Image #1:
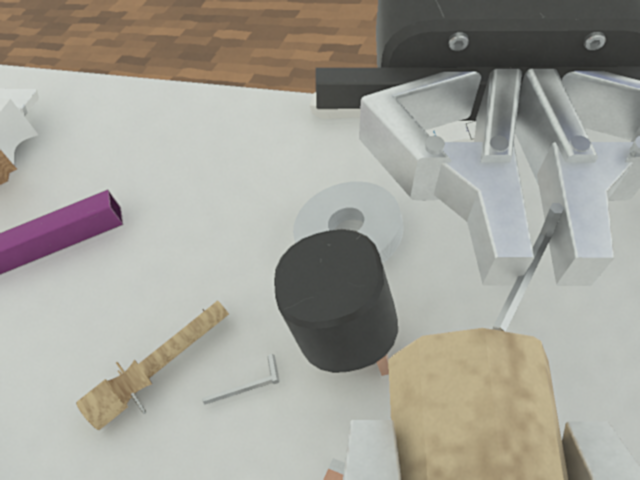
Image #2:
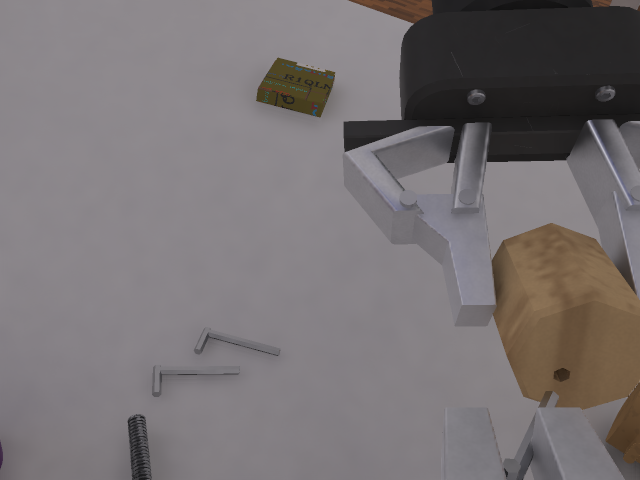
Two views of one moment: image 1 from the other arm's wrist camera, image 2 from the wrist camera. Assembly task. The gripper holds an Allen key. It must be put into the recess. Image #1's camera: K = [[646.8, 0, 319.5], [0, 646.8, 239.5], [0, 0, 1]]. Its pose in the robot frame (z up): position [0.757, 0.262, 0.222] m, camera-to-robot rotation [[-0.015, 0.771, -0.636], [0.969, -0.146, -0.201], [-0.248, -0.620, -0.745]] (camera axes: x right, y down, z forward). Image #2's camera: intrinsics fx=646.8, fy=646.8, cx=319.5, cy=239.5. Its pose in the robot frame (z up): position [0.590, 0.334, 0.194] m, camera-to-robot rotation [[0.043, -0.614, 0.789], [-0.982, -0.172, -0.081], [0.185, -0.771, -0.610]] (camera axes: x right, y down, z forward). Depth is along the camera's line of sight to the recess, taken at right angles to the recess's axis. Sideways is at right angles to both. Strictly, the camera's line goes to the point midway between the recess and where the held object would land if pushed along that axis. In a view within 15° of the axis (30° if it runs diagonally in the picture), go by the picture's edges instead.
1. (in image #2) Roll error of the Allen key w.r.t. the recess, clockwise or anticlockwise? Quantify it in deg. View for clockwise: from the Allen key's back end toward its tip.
clockwise, 3°
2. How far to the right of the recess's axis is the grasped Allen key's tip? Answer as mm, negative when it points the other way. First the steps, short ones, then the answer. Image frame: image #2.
Tip at (552, 395), recess at (561, 375)
Gap along the axis ≈ 6.8 mm
Pushed straight in, it lands at (543, 375)
Its miss has a component of 16.6 px to the left
Scale that way ≈ 4.62 px/mm
Offset = 16.6 / 4.62 = 3.6 mm
Answer: -3.6
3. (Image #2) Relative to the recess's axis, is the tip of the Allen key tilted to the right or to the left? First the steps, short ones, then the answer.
Tip at (552, 395)
20 mm back along its center line: (521, 462)
If it were straight, that would be at (580, 467)
The difference has a component of 53.6 px to the left
At about 5.38 px/mm, that's 53.6 / 5.38 = 10.0 mm
Its back end leans asin(10.0 / 20) = 30° that way, so its tip points to the right
Answer: right
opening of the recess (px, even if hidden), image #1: (484, 361)
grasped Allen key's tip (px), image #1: (498, 331)
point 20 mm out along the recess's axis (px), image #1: (474, 277)
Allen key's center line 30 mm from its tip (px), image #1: (545, 235)
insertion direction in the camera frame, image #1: [-0.01, 0.88, -0.48]
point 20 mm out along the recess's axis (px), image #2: (590, 440)
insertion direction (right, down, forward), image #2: [0.05, -0.46, 0.89]
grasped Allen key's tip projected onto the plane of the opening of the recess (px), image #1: (502, 361)
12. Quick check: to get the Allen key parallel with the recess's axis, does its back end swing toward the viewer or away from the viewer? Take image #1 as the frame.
toward
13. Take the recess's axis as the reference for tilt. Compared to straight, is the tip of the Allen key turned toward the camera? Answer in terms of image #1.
Yes
